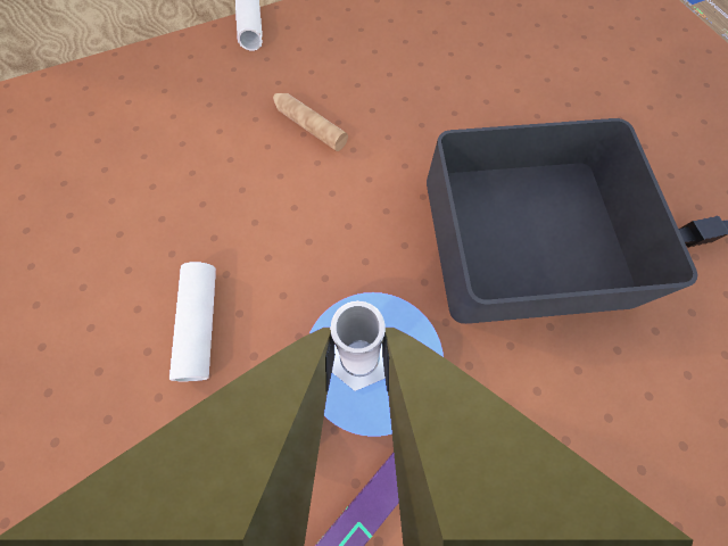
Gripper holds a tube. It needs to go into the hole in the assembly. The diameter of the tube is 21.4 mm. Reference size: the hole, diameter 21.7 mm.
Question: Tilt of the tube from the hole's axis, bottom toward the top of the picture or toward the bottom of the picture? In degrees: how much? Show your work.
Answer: Bottom at (359, 355)
50 mm back along its center line: (358, 337)
If it were straight, that would be at (358, 337)
The difference has a component of 0.1 px toward the top of the picture
At about 2.24 px/mm, that's 0.1 / 2.24 = 0.0 mm
Its back end leans asin(0.0 / 50) = 0° that way
Answer: 0 degrees
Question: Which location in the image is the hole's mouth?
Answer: (359, 356)
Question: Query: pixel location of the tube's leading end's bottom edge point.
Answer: (359, 374)
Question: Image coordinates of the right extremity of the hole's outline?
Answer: (378, 356)
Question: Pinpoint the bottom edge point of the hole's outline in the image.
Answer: (359, 375)
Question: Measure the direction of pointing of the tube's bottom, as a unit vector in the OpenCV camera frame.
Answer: [0.00, 0.36, 0.93]
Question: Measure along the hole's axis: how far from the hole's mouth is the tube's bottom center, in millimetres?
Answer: Can't tell exactly when looking along the axis: about 0 to 14 mm. A side view would settle it.
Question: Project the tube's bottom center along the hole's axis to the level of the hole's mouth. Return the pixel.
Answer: (359, 356)
